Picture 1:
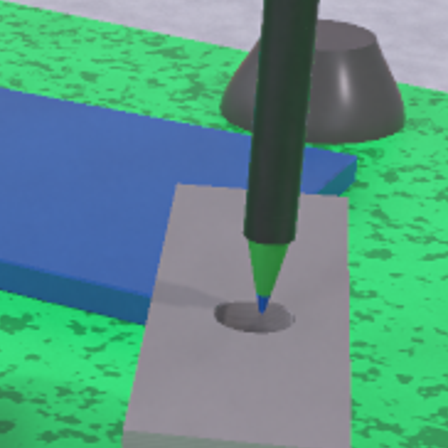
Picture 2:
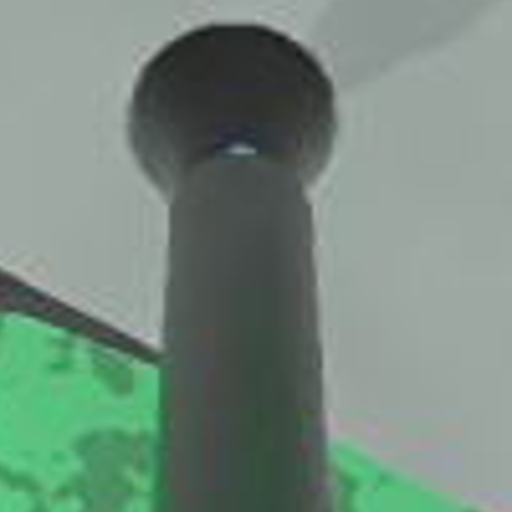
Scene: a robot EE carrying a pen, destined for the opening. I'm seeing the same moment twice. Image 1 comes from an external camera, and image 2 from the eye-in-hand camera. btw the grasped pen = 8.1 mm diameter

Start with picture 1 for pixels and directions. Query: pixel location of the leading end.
(261, 312)

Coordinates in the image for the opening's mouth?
(254, 315)

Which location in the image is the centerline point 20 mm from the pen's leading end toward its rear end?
(273, 194)

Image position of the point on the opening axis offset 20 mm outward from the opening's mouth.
(265, 197)

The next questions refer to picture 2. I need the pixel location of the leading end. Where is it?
(241, 149)

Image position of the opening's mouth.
(233, 124)

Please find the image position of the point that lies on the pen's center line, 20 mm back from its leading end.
(241, 262)

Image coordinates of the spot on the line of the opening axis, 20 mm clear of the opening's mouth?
(232, 234)

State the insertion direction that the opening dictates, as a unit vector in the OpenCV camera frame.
[0.01, -0.33, 0.94]

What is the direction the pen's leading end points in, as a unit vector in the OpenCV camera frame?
[0.01, -0.33, 0.94]

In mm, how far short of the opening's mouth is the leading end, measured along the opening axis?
0.1 mm

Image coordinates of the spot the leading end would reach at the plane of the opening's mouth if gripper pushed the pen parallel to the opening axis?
(241, 149)

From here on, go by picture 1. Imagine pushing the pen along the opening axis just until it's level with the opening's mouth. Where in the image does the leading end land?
(261, 313)

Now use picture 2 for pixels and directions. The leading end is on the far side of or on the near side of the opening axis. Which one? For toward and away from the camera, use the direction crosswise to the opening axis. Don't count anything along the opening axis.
Far side

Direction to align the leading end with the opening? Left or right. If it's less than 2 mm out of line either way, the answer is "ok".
ok
